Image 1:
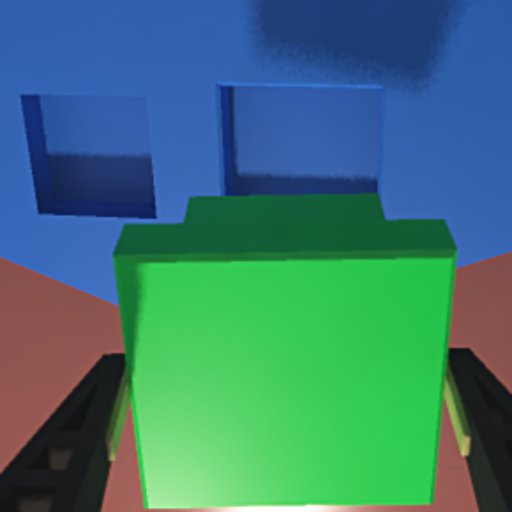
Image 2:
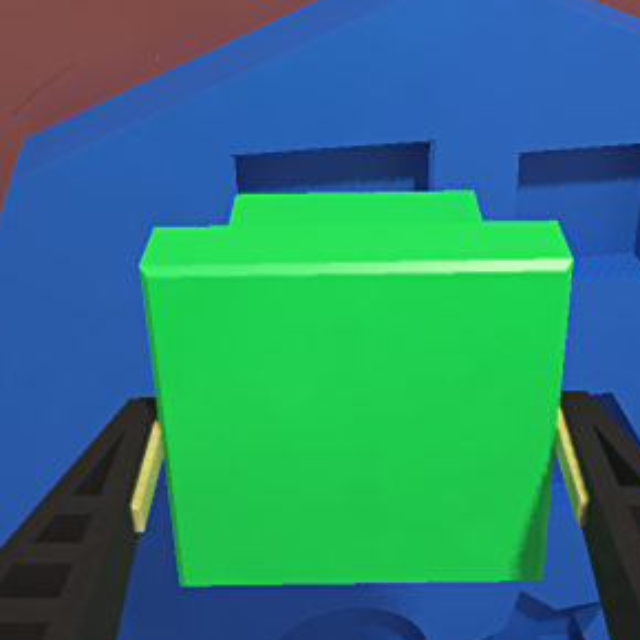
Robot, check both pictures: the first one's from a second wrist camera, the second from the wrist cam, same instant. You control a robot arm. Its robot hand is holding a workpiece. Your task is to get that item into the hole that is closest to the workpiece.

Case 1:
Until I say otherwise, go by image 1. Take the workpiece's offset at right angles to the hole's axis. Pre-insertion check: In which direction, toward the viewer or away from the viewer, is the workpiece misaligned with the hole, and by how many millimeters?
Away from the viewer, 10.3 mm

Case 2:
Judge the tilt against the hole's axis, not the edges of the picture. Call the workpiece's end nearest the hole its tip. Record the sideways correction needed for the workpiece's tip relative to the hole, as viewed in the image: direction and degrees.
Right, 8°

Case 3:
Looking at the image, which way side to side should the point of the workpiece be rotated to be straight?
Right

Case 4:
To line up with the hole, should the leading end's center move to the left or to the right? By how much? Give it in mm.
Left, 4.4 mm

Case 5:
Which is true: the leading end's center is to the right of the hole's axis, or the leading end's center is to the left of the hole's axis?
Right
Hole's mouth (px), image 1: (299, 164)
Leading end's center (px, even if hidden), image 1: (285, 274)
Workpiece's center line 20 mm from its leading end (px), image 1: (286, 325)
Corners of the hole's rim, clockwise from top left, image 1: (219, 86), (381, 89), (375, 239), (226, 232)
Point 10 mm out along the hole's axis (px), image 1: (295, 178)
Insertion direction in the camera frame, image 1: [0.13, -0.41, 0.90]
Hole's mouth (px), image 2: (336, 238)
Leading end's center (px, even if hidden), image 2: (356, 292)
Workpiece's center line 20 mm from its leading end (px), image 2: (357, 356)
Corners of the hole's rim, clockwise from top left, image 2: (234, 159), (431, 144), (426, 308), (247, 325)
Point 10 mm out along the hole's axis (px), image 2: (342, 261)
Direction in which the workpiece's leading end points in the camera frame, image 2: [0.00, -0.45, 0.89]
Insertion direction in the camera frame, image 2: [-0.14, -0.49, 0.86]
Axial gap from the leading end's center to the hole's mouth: 39.4 mm
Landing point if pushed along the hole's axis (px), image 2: (328, 192)
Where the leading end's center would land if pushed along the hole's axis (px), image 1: (304, 205)

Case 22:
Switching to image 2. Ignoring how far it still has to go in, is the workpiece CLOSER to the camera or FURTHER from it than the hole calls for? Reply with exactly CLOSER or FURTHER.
CLOSER

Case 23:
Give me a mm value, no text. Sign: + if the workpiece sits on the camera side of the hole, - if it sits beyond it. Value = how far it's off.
11.2
